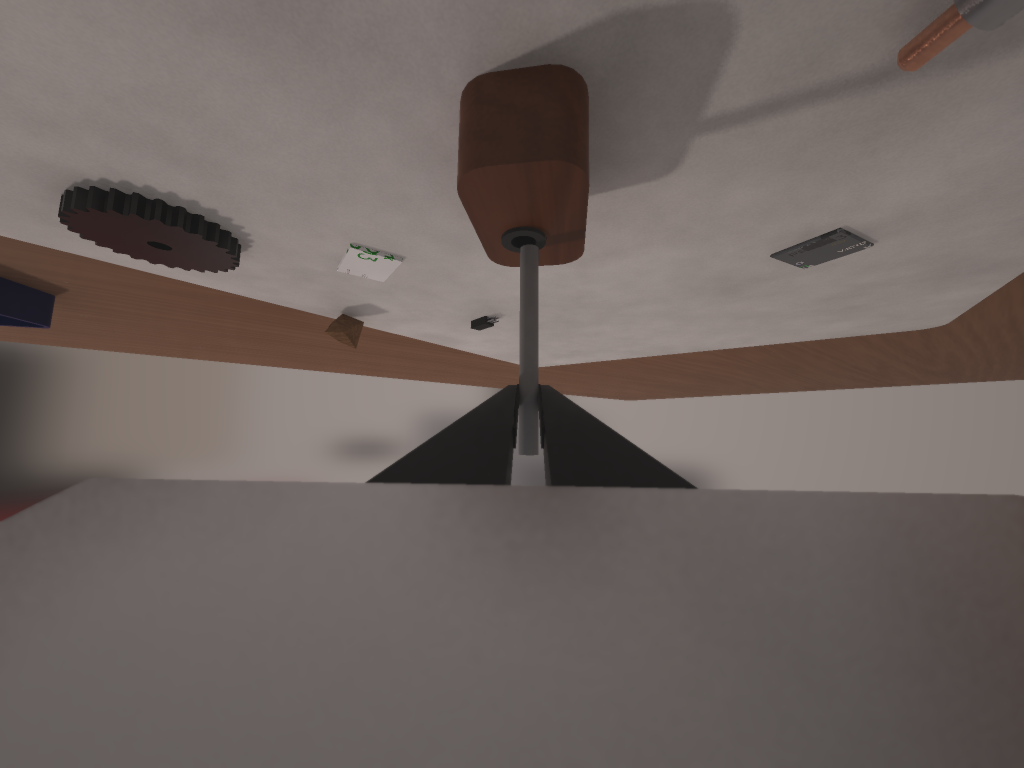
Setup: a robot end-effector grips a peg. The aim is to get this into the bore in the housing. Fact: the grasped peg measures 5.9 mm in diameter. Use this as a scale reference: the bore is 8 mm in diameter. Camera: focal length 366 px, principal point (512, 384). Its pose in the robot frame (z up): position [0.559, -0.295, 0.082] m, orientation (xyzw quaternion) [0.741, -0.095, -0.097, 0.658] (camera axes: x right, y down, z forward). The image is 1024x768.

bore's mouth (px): (523, 242)
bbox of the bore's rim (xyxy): [510, 235, 536, 248]
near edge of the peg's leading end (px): (529, 244)
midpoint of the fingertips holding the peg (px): (528, 392)
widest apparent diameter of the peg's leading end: 18 px
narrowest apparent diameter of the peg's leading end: 9 px
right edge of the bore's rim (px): (536, 242)
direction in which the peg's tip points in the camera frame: [0.01, -0.99, 0.12]
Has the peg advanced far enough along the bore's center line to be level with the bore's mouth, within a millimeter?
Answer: yes
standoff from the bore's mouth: 0 mm
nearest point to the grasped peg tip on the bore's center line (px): (523, 243)
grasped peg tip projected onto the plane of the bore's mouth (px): (529, 248)
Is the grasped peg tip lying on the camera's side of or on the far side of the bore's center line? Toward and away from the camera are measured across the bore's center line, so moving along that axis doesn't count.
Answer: far side
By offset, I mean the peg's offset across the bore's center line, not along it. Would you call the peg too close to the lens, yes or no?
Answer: No
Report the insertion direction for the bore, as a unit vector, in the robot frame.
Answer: [0.00, 0.00, -1.00]
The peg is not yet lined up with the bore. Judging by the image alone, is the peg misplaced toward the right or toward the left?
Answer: Toward the right
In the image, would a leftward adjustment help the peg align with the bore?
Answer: Yes
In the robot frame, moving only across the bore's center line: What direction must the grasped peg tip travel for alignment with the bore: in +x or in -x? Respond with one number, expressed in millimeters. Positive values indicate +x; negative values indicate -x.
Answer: -1
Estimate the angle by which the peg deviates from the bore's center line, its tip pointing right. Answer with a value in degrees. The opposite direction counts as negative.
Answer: 0
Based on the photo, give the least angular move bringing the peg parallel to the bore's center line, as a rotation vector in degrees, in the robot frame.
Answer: [0, 0, 0]
